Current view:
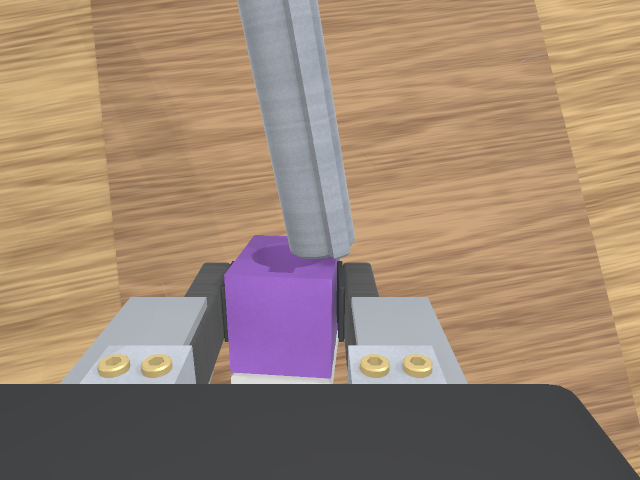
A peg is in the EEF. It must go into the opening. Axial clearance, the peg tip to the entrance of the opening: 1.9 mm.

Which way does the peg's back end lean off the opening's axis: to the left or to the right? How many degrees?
Left, 10 degrees

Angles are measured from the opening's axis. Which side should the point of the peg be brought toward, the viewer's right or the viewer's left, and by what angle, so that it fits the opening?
The viewer's left, 10°

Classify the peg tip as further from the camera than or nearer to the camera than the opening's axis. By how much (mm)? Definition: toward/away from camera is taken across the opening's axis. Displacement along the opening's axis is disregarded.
Further, 1.4 mm

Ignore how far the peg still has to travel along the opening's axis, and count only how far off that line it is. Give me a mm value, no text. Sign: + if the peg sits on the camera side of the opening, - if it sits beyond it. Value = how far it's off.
-1.4

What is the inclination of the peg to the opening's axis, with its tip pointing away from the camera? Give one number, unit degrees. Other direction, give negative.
+2

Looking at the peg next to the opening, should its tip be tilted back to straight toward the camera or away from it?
Its tip should be tilted back toward the camera.

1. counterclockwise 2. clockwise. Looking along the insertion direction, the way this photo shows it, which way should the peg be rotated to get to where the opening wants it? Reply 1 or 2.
2

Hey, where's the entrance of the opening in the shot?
[288, 254]

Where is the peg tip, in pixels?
[323, 246]

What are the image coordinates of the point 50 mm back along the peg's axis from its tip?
[291, 74]

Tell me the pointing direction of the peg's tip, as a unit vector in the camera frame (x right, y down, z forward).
[0.17, 0.92, 0.35]

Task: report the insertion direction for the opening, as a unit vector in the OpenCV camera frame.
[0.00, 0.95, 0.31]

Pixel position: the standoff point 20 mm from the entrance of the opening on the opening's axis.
[287, 188]

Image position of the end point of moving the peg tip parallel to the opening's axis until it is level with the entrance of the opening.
[323, 252]

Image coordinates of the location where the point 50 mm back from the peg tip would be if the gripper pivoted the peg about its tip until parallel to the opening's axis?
[324, 71]
